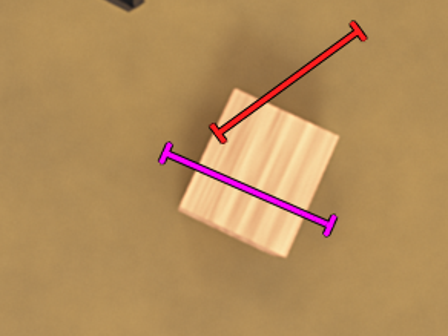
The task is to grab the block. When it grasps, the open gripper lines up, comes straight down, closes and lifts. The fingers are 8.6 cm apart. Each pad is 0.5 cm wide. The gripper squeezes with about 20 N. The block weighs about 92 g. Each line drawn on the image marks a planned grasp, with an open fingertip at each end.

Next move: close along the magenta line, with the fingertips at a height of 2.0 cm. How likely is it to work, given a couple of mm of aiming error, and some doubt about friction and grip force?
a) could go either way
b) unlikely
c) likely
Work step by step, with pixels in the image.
Open fingertips: [165, 153] and [330, 225]
Way in: clear.
The fingers overlap it by 3.0 cm from their tips.
Width at the pads: 5.1 cm
Once gripped, the pads press on it head-on.
Weight: about 92 g
Center of mass: [253, 175], 0.7 cm horizontally from the middle of where it's gripped
The pads can hold that.
Answer: c
